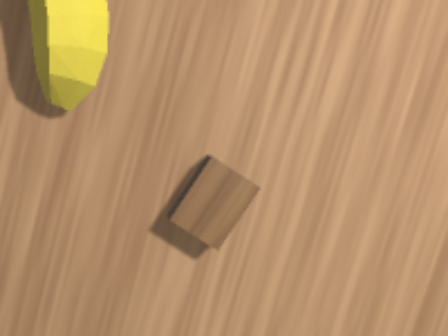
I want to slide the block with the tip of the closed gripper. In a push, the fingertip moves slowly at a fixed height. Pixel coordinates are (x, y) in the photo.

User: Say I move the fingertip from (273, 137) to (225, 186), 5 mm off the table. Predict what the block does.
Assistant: It slides along with almost no turn.
